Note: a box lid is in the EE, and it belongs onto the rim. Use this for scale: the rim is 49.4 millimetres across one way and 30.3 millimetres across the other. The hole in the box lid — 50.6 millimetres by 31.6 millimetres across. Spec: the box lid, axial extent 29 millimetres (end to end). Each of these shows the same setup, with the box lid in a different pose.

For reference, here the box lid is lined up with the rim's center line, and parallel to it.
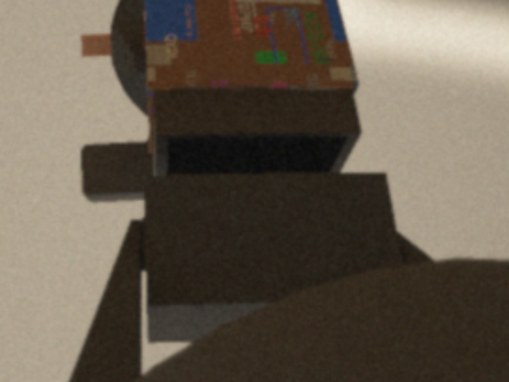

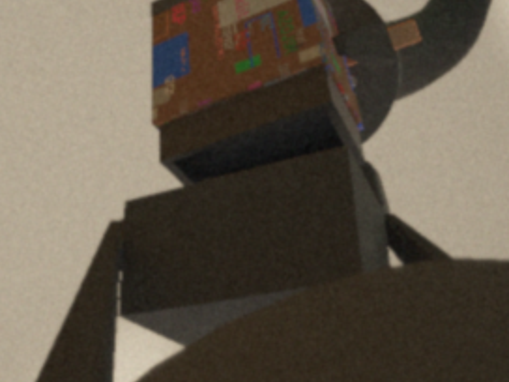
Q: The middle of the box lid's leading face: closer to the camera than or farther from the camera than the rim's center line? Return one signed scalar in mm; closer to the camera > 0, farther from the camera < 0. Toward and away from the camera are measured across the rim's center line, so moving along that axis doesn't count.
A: 8.3

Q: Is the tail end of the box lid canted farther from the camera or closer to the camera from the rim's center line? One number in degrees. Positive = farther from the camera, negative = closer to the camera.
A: 6

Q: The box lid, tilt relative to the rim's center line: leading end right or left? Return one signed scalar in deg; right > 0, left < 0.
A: 3

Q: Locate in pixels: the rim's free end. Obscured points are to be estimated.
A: [265, 162]

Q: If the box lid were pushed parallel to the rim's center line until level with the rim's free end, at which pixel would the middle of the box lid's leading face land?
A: [252, 145]

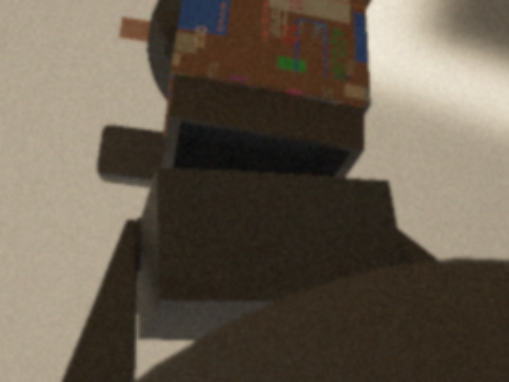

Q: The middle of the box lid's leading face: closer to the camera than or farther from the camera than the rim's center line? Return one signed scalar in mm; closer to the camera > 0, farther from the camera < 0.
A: 5.6

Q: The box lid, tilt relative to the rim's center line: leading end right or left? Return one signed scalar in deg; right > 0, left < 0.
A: -10

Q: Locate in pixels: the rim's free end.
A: [257, 161]

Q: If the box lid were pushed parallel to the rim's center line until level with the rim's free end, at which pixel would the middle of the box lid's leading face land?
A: [261, 151]

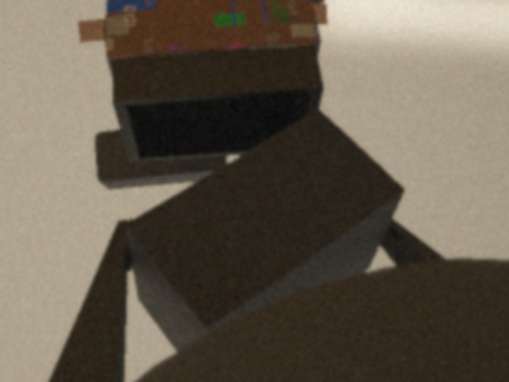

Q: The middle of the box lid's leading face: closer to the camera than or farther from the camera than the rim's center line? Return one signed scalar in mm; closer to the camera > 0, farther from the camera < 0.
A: -5.8

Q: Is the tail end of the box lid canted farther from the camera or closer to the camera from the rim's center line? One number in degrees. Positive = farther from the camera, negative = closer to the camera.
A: -7

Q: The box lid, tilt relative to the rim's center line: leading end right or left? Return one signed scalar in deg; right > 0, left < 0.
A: -34

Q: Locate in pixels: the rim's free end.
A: [219, 127]

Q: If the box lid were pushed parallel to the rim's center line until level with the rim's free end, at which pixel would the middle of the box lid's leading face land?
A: [220, 139]

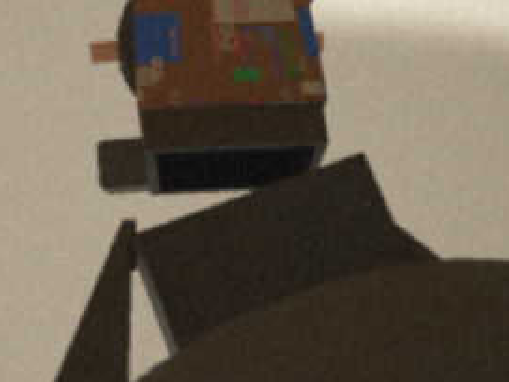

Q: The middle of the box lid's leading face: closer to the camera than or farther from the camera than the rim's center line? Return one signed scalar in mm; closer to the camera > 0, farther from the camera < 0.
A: 19.1

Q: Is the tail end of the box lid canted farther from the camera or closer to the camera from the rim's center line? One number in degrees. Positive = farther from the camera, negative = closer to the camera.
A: 11

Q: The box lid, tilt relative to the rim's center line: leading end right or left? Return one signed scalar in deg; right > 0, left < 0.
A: -17

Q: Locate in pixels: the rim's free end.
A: [234, 170]

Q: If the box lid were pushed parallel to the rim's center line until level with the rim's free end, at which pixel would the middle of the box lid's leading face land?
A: [235, 138]

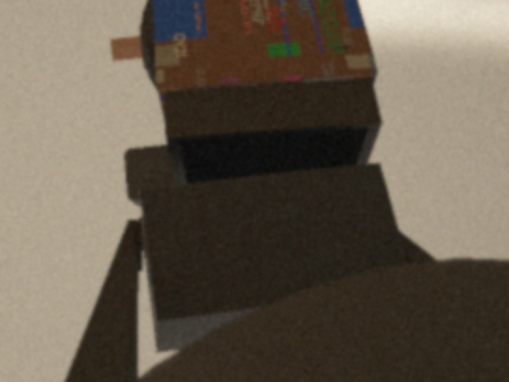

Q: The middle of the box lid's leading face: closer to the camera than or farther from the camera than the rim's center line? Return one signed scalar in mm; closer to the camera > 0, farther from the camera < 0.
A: -5.2

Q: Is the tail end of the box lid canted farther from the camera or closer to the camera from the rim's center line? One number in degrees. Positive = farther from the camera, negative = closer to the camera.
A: 2

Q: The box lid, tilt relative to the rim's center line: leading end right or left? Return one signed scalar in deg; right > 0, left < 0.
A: -6

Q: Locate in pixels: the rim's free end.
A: [272, 161]

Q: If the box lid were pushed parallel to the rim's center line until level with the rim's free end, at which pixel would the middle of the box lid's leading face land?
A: [250, 173]

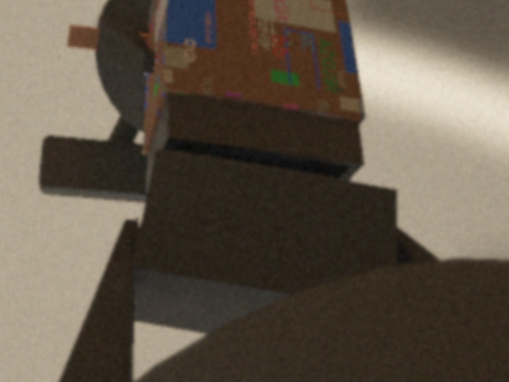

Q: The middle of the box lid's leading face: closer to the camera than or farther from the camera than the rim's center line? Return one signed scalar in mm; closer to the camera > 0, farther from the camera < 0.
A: 1.8

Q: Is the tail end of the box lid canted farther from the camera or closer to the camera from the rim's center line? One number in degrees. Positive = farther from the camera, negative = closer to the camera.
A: -5

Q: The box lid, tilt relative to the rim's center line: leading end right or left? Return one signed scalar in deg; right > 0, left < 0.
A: 7

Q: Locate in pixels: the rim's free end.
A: [251, 179]

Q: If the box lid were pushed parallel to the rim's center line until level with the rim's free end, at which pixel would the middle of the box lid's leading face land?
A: [265, 175]

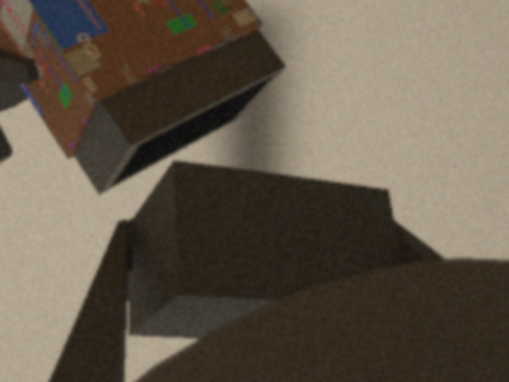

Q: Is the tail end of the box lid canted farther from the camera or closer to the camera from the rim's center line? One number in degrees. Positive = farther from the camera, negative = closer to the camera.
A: -24

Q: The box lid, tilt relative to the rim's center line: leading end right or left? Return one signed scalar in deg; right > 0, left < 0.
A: 26

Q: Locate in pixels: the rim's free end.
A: [192, 130]

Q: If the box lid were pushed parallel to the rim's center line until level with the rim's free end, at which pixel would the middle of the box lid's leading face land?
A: [199, 124]
